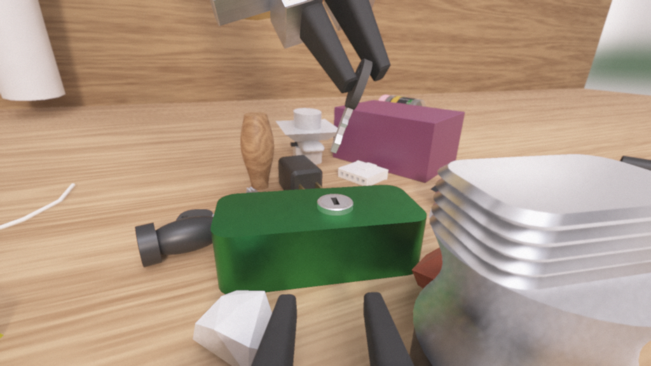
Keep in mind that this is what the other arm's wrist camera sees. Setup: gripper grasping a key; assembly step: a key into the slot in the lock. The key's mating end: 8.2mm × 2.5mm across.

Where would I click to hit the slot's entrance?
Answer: [335, 201]

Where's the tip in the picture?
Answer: [333, 151]

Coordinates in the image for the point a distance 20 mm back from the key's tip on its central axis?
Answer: [348, 110]

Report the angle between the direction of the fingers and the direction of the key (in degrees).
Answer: 51

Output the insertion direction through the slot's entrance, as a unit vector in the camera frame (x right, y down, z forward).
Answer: [-0.02, 0.92, 0.39]

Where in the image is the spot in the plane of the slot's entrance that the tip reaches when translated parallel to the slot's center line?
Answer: [331, 203]

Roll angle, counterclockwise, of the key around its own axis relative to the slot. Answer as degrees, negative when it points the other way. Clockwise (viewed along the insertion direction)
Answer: -9

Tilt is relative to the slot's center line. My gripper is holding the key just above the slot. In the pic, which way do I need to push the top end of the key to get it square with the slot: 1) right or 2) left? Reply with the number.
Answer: 2

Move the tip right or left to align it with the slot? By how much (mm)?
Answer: 1.9 mm right

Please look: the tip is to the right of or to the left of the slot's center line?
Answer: left

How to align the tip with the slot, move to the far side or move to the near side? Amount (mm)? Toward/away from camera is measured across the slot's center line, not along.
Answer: 3.2 mm to the far side

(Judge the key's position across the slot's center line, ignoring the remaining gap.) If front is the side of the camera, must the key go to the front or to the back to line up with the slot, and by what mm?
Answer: To the back, 3.2 mm.

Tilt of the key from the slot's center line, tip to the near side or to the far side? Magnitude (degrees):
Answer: 7° to the near side

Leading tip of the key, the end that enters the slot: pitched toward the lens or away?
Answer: Toward the lens

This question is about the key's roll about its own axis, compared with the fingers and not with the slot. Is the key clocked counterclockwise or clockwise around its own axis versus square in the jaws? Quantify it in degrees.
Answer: 21° clockwise

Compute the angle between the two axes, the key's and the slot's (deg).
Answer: 19
